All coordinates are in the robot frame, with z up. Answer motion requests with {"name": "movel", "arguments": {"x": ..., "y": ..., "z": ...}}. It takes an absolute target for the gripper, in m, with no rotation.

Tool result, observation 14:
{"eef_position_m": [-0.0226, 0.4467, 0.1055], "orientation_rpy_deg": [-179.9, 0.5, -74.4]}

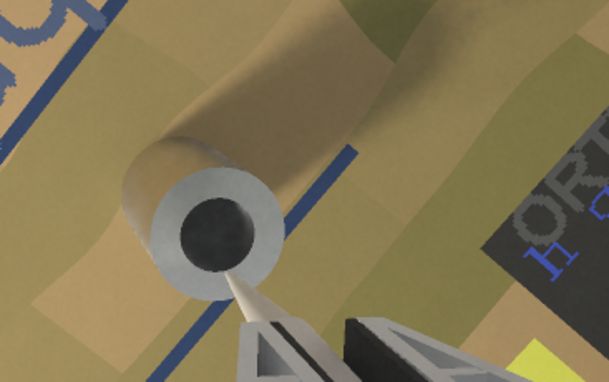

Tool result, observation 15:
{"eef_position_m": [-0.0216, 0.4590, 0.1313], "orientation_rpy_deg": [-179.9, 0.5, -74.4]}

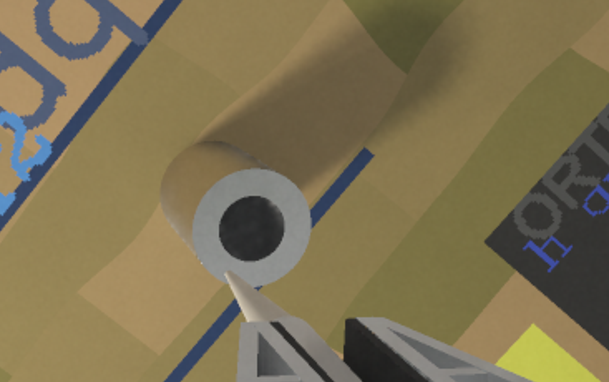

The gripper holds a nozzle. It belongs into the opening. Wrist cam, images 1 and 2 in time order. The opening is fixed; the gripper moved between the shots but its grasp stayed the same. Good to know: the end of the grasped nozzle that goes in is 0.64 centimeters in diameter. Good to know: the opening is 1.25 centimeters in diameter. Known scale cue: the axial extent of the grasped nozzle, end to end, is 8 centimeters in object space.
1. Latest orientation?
[-179.9, 0.5, -74.4]

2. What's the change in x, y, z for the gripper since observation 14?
[0.0010, 0.0123, 0.0258]
